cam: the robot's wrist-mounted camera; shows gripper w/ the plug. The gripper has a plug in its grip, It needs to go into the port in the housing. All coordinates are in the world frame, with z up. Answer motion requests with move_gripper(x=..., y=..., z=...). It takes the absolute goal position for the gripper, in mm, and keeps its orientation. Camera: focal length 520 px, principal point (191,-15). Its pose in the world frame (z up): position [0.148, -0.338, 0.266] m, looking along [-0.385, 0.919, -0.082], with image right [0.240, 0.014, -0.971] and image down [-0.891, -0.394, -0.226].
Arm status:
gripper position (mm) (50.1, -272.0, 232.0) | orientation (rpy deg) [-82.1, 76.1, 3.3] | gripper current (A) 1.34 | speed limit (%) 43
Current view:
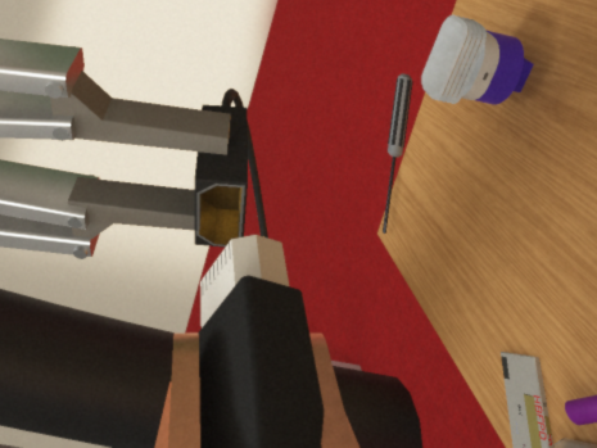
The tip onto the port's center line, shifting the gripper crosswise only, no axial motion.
move_gripper(x=39.4, y=-270.7, z=233.8)
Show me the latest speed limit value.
43%
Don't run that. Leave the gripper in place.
move_gripper(x=50.1, y=-272.0, z=232.0)
